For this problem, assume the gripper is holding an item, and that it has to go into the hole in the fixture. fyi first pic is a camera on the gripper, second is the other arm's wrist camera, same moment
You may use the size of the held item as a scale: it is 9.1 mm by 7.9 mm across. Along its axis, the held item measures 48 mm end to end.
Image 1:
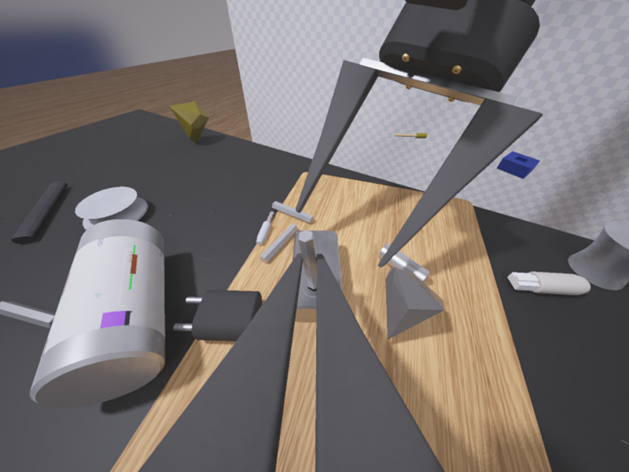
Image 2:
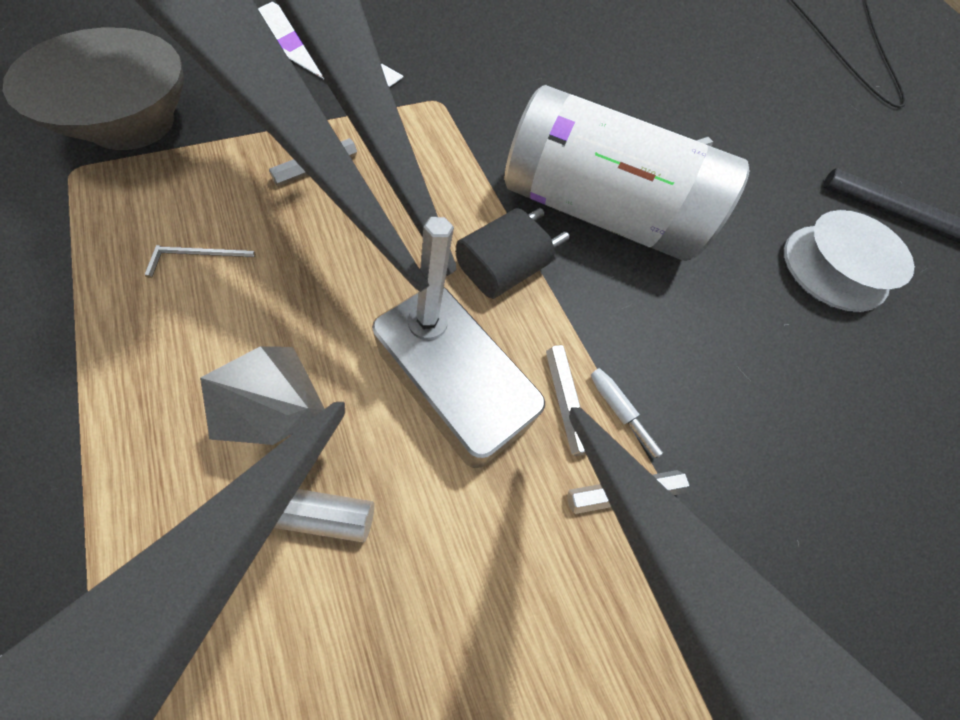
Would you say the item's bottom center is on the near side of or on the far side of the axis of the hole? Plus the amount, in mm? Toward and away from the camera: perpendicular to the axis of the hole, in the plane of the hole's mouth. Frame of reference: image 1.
0.0 mm

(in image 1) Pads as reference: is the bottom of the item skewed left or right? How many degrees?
6° right

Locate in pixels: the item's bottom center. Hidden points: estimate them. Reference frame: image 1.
[314, 283]

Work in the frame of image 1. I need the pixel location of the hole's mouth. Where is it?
[313, 285]

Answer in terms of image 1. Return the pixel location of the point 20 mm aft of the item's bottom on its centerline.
[311, 266]

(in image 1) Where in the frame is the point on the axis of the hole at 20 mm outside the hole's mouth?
[314, 268]

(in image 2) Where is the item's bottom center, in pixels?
[427, 317]

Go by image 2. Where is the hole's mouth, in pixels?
[427, 320]

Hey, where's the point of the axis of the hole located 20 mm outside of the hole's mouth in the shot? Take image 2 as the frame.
[427, 291]

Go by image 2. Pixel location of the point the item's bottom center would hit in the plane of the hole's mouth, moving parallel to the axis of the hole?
[427, 320]

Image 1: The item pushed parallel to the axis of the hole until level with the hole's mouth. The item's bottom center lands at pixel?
[314, 285]
